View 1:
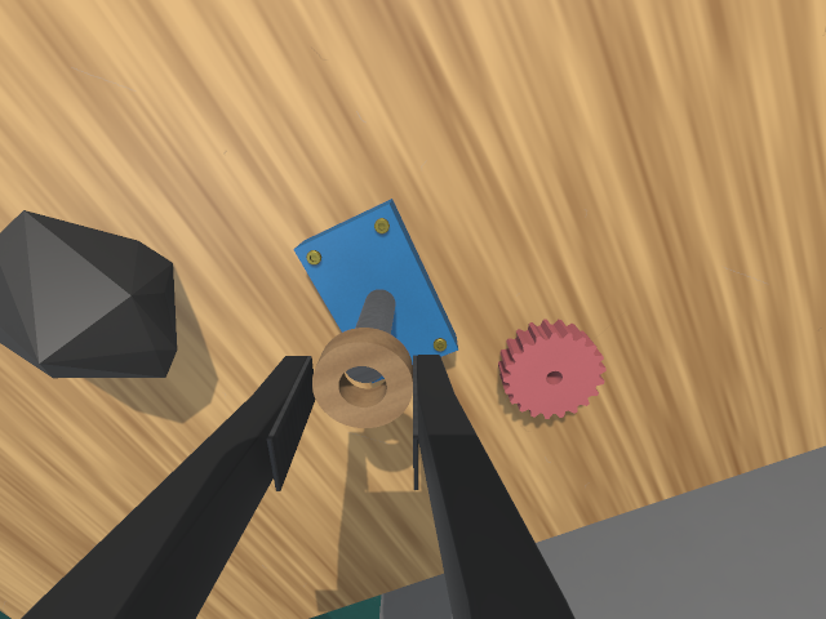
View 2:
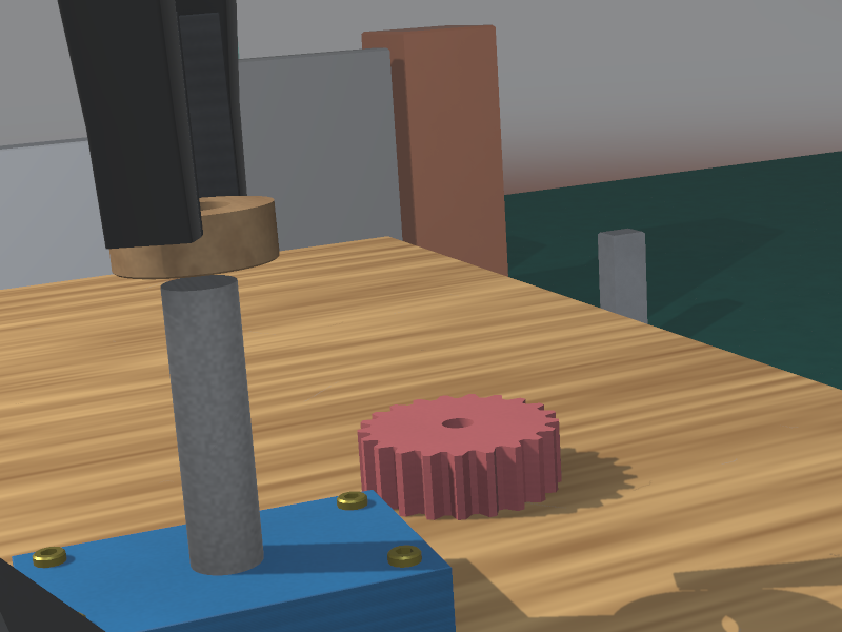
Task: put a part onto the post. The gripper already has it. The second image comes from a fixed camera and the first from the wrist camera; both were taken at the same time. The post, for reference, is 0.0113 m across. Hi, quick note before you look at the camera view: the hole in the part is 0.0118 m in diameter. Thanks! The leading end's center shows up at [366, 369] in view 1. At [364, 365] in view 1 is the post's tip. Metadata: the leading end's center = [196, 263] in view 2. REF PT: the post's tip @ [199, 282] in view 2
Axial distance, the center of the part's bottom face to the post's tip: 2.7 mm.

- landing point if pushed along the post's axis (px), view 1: [367, 364]
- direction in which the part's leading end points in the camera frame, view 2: [0.08, 0.98, 0.20]
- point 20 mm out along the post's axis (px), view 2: [185, 147]

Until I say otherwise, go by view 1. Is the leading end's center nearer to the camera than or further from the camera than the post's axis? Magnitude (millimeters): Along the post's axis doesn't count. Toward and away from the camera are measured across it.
nearer, 0.6 mm

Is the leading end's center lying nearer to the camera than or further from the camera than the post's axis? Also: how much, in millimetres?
nearer, 0.6 mm

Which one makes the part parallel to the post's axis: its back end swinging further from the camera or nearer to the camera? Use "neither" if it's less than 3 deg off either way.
neither

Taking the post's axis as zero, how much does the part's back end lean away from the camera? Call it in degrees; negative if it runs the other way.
-1
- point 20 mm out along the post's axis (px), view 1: [352, 411]
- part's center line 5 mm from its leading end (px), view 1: [364, 379]
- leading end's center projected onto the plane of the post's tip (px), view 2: [198, 281]
